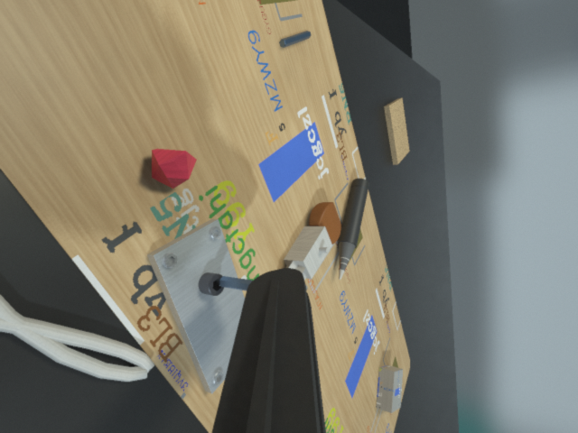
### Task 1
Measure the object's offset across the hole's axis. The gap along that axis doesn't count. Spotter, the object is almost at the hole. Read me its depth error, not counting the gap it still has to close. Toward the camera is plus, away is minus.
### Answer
-1.5 mm
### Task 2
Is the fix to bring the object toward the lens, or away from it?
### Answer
Toward the lens, 1.5 mm.
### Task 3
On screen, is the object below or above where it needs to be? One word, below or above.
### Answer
above
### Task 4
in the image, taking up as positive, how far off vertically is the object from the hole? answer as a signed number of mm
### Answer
+2.0 mm
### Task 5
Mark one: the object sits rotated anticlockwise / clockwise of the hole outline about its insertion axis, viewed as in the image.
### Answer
anticlockwise
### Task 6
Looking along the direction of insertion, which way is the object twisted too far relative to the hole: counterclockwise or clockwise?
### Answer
counterclockwise
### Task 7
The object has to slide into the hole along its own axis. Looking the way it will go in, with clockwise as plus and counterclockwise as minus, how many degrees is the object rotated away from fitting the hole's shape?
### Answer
-10.9°
